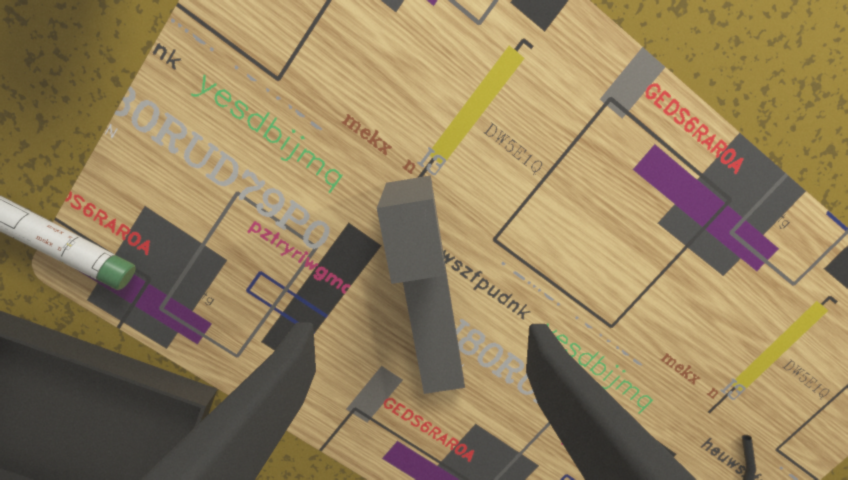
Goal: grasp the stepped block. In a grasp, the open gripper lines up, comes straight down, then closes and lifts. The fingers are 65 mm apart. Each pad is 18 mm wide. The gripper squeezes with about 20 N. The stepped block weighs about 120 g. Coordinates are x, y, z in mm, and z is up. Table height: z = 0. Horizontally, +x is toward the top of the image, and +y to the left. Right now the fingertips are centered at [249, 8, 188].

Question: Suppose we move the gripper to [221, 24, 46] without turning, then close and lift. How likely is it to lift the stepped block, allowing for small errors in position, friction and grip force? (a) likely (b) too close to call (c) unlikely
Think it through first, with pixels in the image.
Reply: Open fingertips: [337, 273] and [449, 274]
Their height above the table: 46 mm
Way in: clear.
The fingers overlap it by 27 mm from their tips.
They only catch its edge, so the first finger pushes it aside.
Answer: c

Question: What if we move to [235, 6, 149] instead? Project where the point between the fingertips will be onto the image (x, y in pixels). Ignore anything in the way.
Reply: [426, 333]

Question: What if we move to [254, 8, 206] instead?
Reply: [420, 366]

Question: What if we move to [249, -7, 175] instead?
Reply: [465, 330]

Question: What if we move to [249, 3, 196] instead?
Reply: [436, 363]
